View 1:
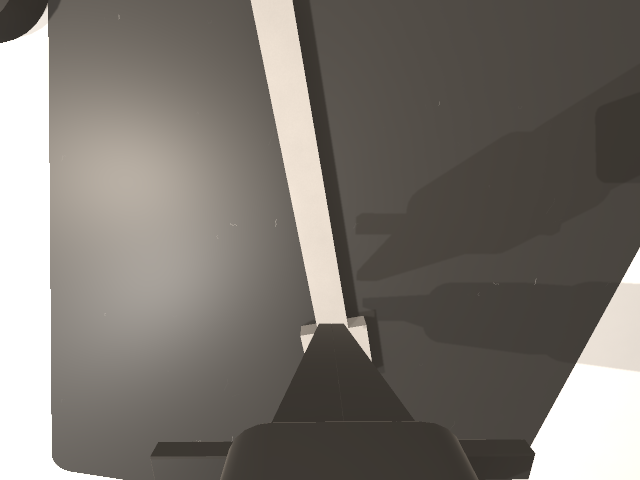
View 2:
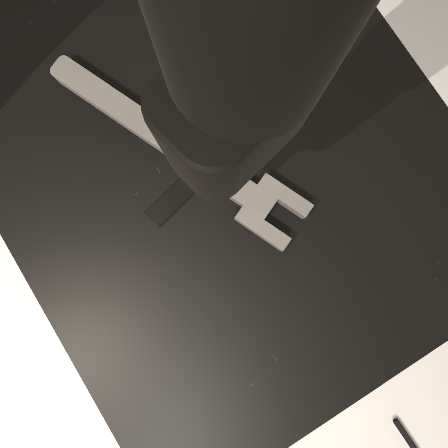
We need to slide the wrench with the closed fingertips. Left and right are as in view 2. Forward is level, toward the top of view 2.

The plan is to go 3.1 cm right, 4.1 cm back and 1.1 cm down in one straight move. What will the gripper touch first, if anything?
Nothing
